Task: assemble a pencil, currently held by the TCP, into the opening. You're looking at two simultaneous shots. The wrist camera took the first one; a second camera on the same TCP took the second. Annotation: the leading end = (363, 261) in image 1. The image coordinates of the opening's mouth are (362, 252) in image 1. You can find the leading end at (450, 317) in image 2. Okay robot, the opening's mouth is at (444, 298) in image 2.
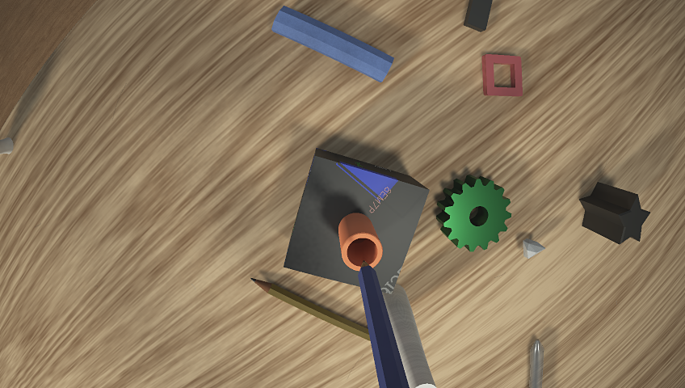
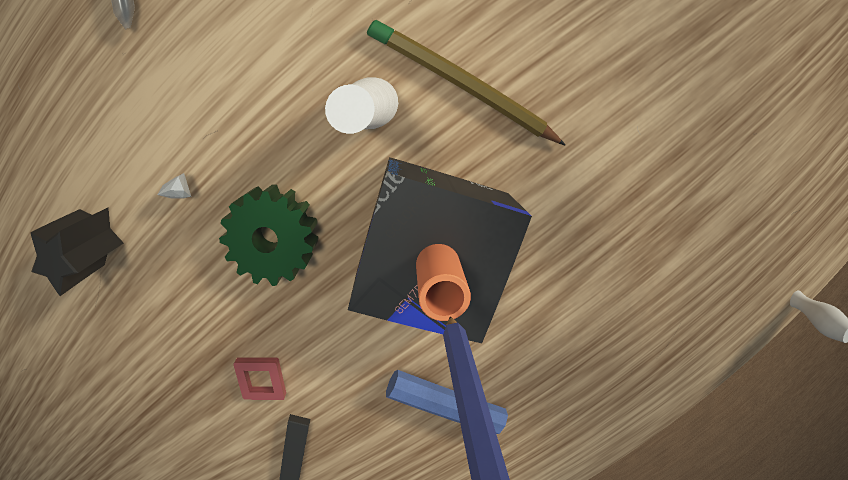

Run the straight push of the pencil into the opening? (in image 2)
Not yet. Swing the pencil's rear end 3 deg away from the camera, pivoting on its leading end. Then push it straight in.
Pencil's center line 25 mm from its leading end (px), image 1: (370, 288)
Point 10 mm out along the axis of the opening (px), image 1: (364, 260)
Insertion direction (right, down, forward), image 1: [-0.05, -0.21, 0.98]
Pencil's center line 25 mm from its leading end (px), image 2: (458, 350)
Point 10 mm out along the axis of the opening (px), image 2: (447, 310)
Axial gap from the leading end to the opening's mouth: 13.8 mm
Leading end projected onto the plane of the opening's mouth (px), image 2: (446, 301)
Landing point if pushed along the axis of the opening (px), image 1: (360, 250)
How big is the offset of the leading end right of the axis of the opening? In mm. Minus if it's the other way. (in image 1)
-0.4
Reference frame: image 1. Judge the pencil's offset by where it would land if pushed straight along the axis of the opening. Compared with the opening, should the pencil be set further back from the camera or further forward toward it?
Further back
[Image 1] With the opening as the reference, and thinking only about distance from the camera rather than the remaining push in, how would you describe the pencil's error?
Closer to the camera than the target
